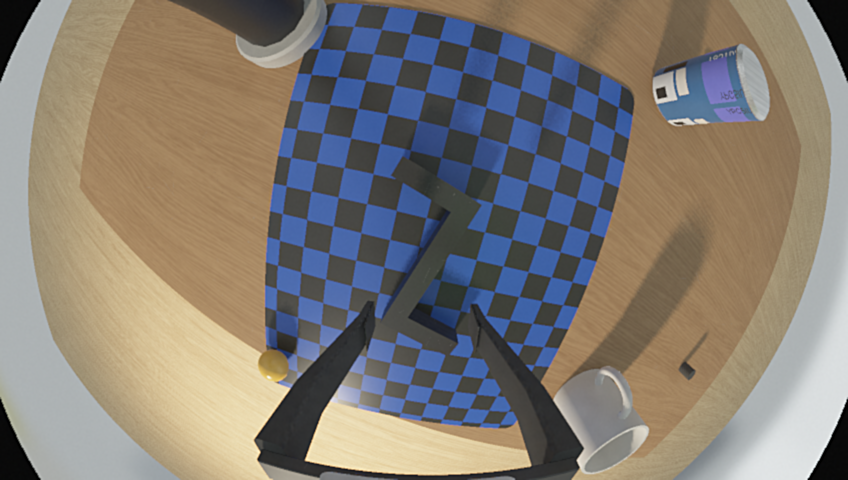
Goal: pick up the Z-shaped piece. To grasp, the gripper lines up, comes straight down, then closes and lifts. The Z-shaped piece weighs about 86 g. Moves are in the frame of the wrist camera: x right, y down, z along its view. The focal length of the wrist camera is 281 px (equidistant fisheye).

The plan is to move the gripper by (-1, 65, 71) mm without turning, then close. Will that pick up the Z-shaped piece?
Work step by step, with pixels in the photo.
Open fingertips: (389, 357) and (454, 359)
Their height above the table: 10 mm
Way in: clear.
Between the pads: nothing. They close 5 mm to the side of it.
Answer: No.

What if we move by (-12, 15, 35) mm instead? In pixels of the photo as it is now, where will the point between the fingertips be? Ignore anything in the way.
(406, 321)

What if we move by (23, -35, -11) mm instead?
(458, 265)

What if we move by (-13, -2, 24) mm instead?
(404, 304)

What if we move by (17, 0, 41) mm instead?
(443, 302)

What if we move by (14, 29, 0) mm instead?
(442, 353)
